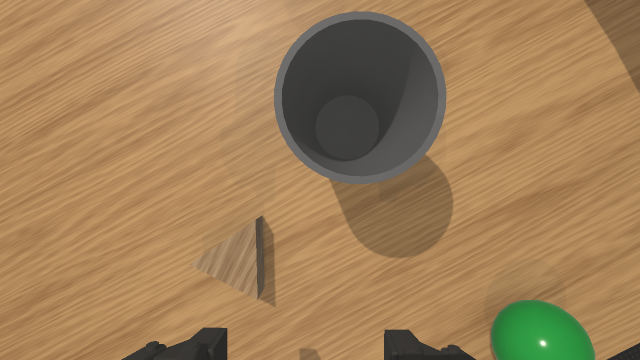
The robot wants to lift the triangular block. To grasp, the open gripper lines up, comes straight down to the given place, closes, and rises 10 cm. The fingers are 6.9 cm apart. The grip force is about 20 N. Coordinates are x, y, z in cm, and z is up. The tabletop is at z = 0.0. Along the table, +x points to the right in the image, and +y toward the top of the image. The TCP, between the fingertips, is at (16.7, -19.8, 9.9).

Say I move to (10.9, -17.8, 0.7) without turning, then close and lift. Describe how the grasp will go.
It's held firmly, and lifts cleanly.

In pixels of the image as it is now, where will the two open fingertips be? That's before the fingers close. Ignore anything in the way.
(186, 251) and (281, 252)
